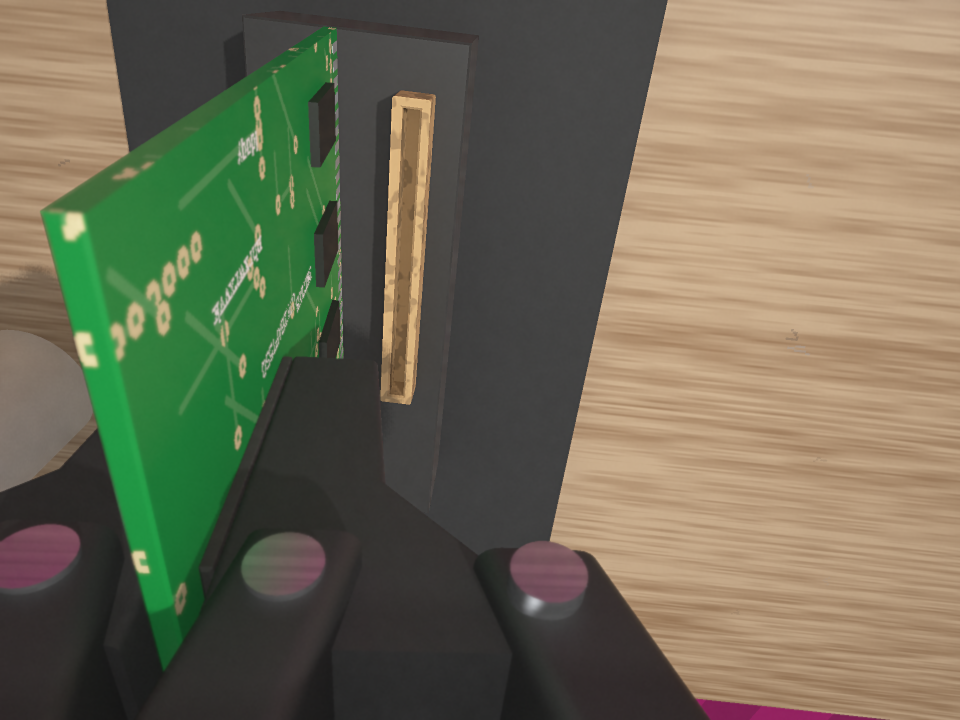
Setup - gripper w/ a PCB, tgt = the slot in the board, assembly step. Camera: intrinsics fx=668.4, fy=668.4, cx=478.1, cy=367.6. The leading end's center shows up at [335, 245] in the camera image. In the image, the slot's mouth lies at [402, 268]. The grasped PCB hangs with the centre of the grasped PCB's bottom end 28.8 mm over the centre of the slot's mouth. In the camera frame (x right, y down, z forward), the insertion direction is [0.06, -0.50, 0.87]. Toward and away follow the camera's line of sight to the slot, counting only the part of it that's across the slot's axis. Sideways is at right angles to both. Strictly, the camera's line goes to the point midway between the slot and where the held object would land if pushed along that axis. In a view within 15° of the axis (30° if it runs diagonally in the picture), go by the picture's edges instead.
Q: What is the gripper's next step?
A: Swing the PCB's rear end 6 degrees left, pivoting on its leading end. Move the PCB 11 mm right and 10 mm farther from the camera. Then slide it straight in.
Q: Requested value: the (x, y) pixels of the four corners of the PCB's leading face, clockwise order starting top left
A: [324, 34], [337, 35], [344, 401], [334, 400]
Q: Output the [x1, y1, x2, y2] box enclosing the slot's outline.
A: [388, 108, 419, 396]
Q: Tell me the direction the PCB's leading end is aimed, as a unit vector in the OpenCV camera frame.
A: [-0.04, -0.53, 0.84]
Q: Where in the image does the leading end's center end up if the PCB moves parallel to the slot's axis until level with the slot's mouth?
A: [374, 192]
